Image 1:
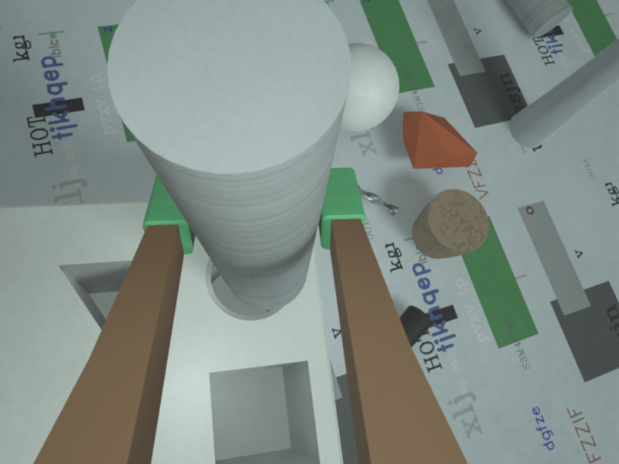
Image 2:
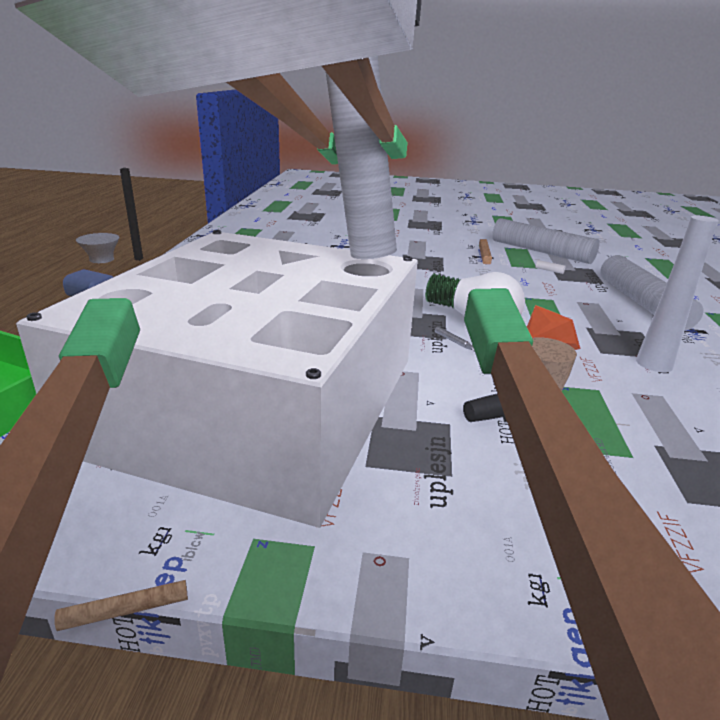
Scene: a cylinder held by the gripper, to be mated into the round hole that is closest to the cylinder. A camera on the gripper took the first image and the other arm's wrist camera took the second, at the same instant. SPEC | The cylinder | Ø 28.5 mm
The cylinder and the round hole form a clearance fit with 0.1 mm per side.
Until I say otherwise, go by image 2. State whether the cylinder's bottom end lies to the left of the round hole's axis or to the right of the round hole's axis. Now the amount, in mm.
right, 3.9 mm

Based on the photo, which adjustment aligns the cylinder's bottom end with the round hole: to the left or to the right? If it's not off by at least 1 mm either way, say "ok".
left

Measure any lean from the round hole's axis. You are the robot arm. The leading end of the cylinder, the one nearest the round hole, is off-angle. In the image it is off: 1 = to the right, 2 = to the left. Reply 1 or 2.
1

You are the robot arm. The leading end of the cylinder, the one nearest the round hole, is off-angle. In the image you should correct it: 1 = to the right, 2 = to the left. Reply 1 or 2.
2

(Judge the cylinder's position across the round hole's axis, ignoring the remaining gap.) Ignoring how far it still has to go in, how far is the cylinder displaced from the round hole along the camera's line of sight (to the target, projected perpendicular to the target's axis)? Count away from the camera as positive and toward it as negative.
-1.5 mm

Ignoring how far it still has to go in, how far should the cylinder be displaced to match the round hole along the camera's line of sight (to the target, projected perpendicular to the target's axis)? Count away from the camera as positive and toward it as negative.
+1.5 mm

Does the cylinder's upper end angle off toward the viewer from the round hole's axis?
no

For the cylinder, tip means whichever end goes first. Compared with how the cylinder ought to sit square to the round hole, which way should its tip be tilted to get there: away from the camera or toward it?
Away from the camera

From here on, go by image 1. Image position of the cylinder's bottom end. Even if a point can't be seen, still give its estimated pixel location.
[266, 269]

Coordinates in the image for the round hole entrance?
[251, 275]

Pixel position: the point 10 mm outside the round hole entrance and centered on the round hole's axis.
[254, 269]

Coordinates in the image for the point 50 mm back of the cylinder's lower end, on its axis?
[259, 228]

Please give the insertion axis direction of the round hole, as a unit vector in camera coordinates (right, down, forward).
[-0.22, 0.29, 0.93]

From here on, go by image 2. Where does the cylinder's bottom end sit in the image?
[373, 252]

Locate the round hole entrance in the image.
[366, 267]

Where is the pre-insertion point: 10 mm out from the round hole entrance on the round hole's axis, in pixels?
[367, 252]

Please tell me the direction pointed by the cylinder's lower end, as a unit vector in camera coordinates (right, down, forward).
[0.13, 0.89, 0.43]

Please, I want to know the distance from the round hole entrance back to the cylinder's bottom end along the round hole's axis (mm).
10.4 mm

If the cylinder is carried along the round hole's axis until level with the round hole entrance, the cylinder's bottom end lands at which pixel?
[372, 268]

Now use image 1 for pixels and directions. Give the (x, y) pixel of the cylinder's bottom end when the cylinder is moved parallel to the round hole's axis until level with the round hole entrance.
[262, 275]

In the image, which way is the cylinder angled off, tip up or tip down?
Tip up

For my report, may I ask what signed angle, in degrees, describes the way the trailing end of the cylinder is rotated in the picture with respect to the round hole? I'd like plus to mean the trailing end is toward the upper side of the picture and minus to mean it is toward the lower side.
-2°
